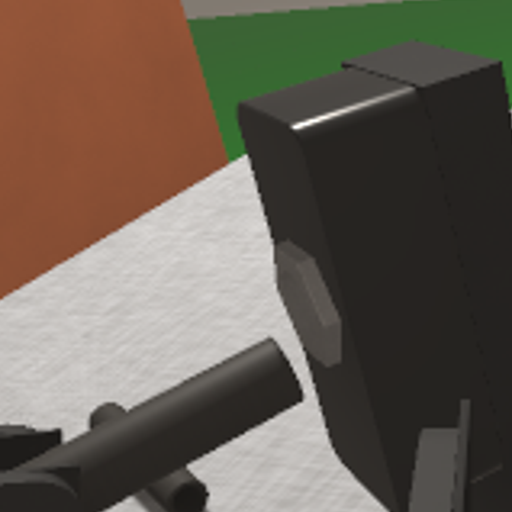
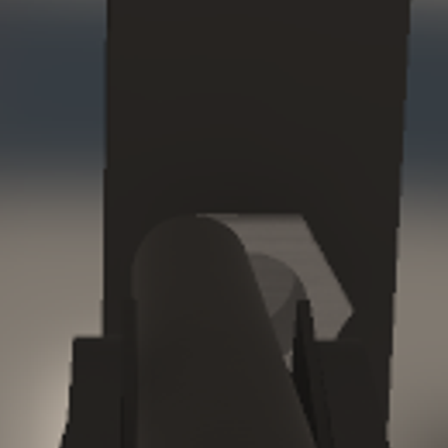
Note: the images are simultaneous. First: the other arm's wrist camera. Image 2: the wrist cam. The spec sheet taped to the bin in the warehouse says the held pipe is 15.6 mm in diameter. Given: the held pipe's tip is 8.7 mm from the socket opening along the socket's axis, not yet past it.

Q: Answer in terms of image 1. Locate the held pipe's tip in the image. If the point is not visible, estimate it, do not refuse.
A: x=286, y=369
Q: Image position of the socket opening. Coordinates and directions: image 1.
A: x=298, y=306
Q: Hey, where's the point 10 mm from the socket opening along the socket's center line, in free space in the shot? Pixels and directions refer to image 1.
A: x=256, y=324
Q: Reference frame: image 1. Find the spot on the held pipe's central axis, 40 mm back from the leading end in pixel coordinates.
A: x=105, y=465
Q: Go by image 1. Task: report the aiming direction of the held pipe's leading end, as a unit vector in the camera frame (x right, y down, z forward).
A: [0.80, -0.42, 0.42]
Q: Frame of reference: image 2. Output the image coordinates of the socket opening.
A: x=248, y=310
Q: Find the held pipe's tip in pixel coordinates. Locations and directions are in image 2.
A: x=191, y=272
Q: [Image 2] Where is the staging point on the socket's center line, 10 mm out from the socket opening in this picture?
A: x=254, y=337
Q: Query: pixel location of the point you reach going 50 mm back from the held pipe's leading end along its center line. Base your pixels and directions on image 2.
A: x=213, y=394
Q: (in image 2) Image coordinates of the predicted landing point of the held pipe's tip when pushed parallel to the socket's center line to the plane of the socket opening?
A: x=188, y=251
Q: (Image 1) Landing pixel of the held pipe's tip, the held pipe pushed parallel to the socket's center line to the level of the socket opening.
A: x=323, y=353
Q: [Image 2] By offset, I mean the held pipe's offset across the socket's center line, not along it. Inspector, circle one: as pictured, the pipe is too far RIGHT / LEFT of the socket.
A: Left
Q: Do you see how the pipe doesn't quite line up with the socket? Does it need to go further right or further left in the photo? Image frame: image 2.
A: It needs to go further right.
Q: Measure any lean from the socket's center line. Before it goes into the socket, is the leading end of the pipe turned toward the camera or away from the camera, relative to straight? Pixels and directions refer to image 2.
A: away
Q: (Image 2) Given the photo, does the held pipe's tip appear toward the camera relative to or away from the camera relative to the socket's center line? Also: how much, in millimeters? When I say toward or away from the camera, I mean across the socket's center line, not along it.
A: toward, 10.1 mm
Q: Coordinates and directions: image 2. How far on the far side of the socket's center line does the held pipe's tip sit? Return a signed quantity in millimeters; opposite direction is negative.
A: -10.1
